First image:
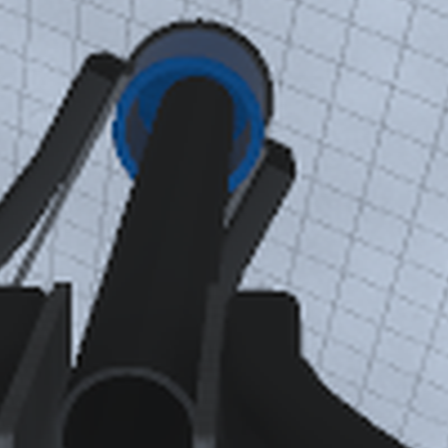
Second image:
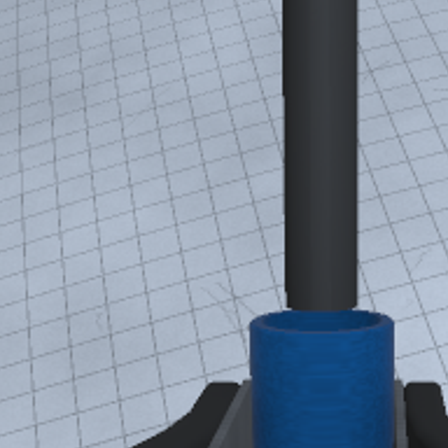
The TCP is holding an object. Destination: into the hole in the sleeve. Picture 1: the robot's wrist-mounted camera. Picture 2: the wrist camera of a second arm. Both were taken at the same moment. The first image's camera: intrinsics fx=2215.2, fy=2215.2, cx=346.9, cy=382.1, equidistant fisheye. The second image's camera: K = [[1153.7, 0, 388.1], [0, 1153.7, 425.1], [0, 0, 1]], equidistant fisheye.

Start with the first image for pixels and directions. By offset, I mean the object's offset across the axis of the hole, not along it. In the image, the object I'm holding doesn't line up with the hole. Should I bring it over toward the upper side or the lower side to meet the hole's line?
lower

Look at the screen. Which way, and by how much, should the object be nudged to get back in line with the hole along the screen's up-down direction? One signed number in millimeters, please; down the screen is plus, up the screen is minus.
+2.7 mm

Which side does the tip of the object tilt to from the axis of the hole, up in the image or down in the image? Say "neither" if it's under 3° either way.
neither
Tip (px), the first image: (196, 113)
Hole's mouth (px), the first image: (187, 130)
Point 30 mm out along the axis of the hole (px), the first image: (179, 168)
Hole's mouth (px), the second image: (321, 319)
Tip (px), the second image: (321, 305)
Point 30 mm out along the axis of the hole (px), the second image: (320, 115)
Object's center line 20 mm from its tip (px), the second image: (320, 171)
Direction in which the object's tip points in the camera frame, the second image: [0.00, 0.96, 0.27]
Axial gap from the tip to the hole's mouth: 1.7 mm
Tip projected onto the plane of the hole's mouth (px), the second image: (322, 316)
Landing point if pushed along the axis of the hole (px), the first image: (197, 112)

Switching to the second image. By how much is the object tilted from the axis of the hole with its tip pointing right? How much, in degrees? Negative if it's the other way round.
0

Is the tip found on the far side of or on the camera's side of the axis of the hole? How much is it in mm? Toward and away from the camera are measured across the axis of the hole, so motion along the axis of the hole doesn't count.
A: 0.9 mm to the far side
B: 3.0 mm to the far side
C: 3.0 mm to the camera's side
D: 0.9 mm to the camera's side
B

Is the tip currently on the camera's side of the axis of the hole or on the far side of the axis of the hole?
Far side
